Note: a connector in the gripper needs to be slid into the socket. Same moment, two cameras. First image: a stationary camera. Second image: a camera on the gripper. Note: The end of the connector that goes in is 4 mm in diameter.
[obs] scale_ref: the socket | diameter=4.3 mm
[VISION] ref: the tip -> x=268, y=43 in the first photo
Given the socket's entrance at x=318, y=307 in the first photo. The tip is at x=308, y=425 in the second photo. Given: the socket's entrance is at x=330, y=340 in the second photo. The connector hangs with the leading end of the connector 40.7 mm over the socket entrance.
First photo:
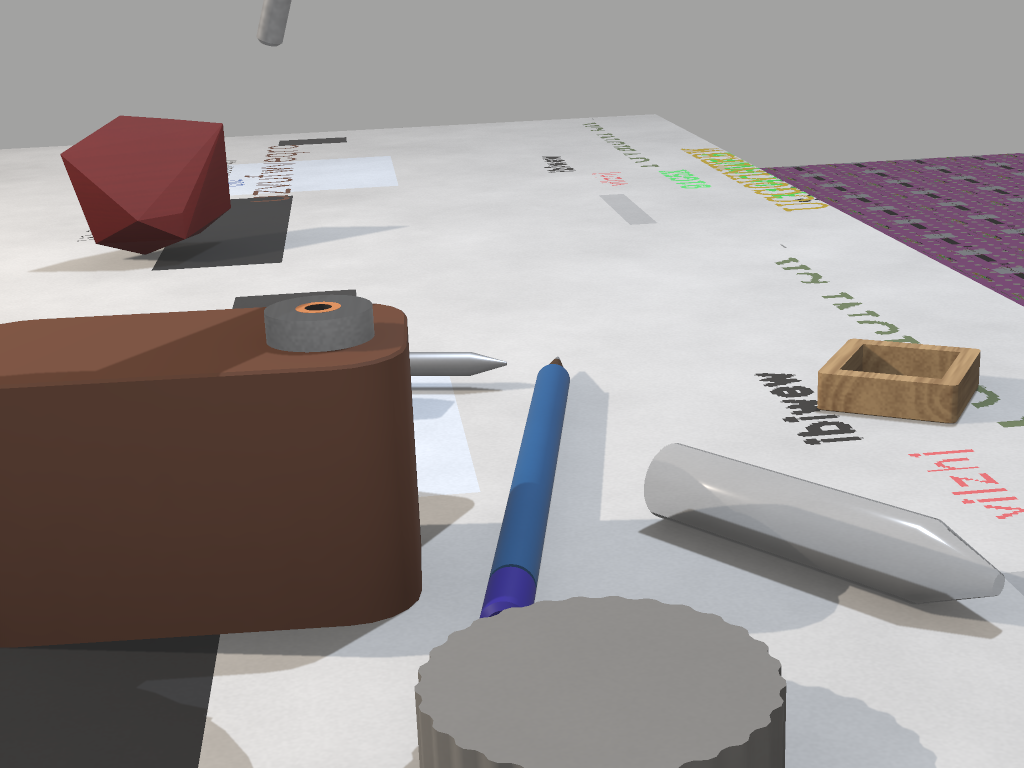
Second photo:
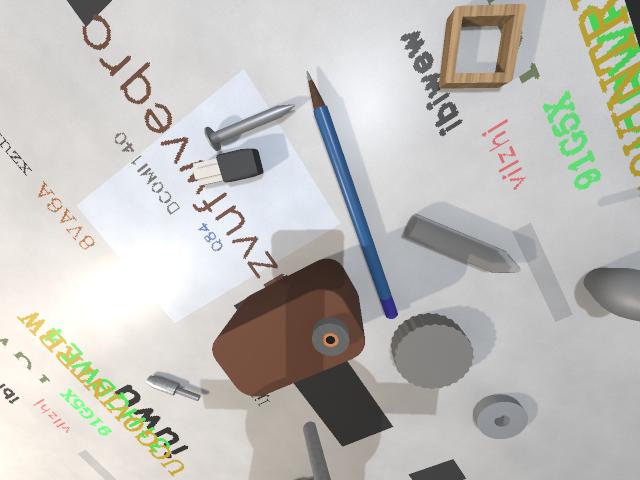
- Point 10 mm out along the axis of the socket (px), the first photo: x=313, y=245
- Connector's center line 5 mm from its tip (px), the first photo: x=275, y=11
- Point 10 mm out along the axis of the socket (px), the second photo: x=329, y=355
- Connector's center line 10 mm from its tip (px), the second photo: x=317, y=460
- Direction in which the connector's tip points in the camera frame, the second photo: [-0.28, -0.27, 0.92]
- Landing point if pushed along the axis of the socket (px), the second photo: x=319, y=339
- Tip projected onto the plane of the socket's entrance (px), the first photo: x=291, y=305

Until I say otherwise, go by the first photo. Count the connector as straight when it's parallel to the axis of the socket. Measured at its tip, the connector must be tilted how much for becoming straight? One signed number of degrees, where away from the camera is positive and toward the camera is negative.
-12°

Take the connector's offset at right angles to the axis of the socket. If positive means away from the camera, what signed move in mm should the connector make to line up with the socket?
-3 mm

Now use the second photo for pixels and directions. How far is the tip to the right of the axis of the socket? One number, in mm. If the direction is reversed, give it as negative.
-5
